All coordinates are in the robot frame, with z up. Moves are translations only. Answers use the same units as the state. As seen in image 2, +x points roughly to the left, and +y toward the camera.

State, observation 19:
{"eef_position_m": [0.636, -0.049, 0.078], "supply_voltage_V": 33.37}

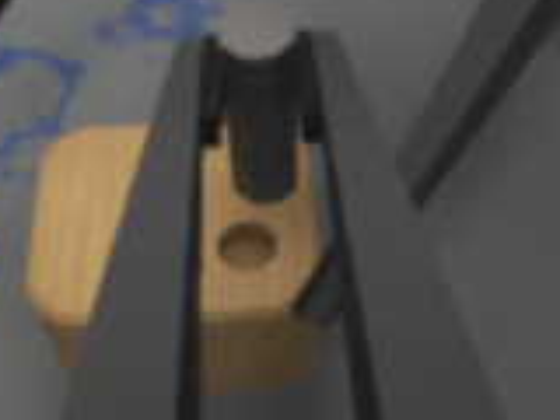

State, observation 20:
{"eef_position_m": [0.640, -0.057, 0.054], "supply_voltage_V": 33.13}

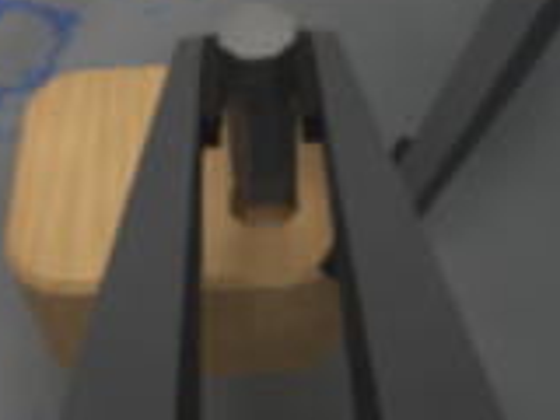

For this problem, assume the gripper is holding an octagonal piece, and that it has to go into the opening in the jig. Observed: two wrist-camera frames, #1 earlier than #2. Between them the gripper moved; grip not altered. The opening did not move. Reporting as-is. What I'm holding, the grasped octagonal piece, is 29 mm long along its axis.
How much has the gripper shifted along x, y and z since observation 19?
[0.004, -0.008, -0.024]

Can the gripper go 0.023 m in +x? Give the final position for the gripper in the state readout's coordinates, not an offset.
[0.663, -0.057, 0.054]

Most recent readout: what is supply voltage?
33.13 V
